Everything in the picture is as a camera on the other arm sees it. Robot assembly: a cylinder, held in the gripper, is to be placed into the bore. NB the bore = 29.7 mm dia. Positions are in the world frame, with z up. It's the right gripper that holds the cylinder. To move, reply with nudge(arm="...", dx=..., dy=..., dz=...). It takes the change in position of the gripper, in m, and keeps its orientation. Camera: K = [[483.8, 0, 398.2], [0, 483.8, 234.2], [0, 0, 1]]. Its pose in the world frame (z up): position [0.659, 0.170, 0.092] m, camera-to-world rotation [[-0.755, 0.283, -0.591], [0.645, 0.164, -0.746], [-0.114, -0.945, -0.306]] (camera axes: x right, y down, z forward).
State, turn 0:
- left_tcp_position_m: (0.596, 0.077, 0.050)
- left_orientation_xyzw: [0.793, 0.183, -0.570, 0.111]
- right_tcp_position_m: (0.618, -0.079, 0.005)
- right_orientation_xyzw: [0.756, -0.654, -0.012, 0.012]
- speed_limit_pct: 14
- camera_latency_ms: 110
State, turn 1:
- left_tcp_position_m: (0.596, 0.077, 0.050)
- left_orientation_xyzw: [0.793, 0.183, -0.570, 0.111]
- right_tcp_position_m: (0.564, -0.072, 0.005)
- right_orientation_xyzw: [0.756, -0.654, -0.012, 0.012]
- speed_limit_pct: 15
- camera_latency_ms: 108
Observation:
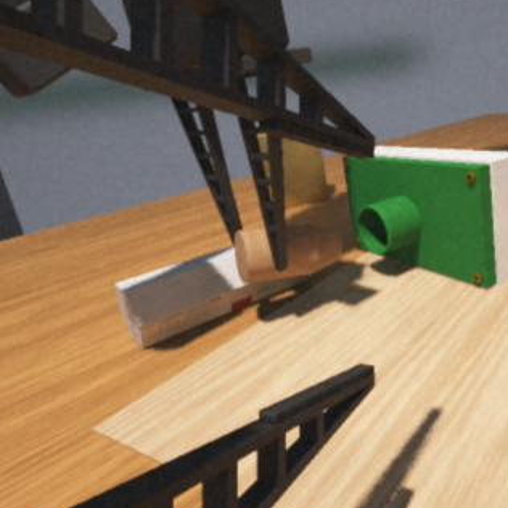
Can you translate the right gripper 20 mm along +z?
nudge(arm="right", dx=0.000, dy=0.000, dz=0.020)
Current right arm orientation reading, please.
[0.756, -0.654, -0.012, 0.012]
